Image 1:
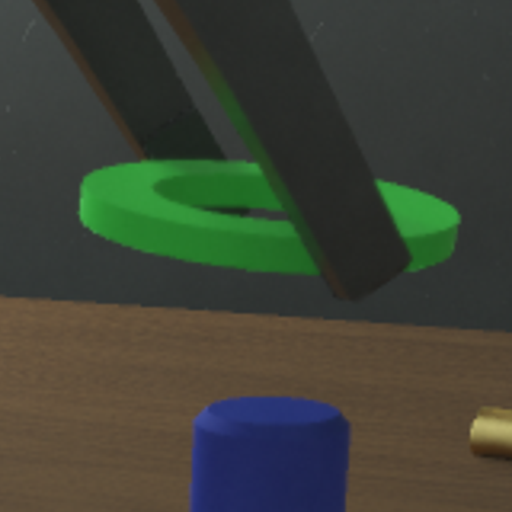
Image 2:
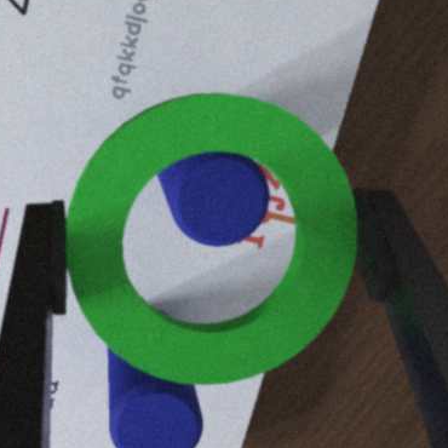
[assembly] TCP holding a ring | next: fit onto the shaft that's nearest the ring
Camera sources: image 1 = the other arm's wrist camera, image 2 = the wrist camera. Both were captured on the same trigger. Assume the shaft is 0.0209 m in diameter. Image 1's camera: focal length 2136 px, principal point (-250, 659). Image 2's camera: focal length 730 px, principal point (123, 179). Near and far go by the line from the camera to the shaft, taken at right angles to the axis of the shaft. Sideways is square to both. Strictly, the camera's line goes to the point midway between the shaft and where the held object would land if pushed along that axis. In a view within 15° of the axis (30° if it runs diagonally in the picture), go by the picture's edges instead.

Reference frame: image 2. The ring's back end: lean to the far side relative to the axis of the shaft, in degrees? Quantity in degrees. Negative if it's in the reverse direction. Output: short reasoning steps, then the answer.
If it were straight, the ring would be seen about 19° from end-on
It's seen about 19° from end-on
Its back end leans 19 - 19 = 0°
Answer: 0
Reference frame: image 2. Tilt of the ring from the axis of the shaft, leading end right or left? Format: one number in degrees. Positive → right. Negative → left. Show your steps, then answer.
Leading end at (208, 237)
10 mm back along its center line: (223, 251)
If it were straight, that would be at (218, 255)
The difference has a component of 6.9 px right
At about 6.32 px/mm, that's 6.9 / 6.32 = 1.1 mm
Its back end leans asin(1.1 / 10) = 6° that way, so its leading end points left
Answer: -6
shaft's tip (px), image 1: (272, 410)
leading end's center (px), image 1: (263, 230)
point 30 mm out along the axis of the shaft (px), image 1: (285, 186)
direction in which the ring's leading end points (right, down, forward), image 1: [-0.05, 0.91, 0.41]
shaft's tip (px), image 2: (220, 200)
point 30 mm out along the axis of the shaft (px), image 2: (250, 244)
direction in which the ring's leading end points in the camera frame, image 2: [-0.12, -0.15, 0.98]
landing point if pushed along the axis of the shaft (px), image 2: (192, 203)
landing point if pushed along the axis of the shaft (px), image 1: (253, 401)
